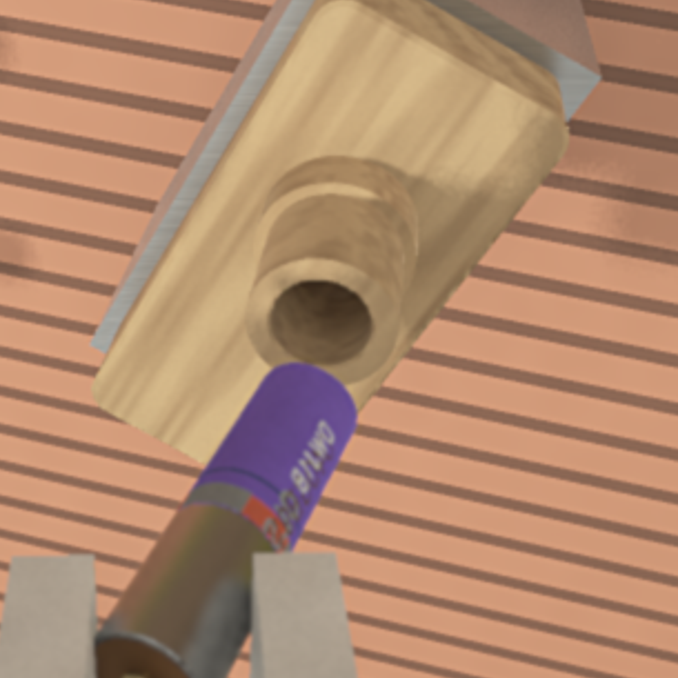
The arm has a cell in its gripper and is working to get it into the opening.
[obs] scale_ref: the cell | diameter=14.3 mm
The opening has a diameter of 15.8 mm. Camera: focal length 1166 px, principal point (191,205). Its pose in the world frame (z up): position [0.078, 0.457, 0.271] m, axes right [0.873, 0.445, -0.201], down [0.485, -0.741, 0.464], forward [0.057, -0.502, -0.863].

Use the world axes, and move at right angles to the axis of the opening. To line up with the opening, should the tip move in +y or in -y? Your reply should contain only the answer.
-y

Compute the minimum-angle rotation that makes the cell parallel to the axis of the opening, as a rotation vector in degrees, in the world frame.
[-7, 11, 0]

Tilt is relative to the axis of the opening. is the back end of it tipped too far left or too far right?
left

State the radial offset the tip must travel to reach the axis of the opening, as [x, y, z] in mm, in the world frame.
[-0.1, -0.9, 0.0]

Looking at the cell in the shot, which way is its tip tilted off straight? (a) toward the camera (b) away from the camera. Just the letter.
a

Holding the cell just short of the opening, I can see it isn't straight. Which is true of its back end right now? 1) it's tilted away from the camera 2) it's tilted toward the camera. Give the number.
1

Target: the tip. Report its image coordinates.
(308,404)

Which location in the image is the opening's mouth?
(320,325)

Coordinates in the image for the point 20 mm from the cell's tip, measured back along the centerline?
(253,498)

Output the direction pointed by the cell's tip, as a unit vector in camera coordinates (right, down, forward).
[0.42, -0.45, 0.79]

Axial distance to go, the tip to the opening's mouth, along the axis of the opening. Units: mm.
21 mm

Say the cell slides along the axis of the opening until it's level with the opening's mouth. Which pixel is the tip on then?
(324,321)

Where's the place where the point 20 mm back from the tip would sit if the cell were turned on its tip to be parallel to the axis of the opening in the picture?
(289,503)
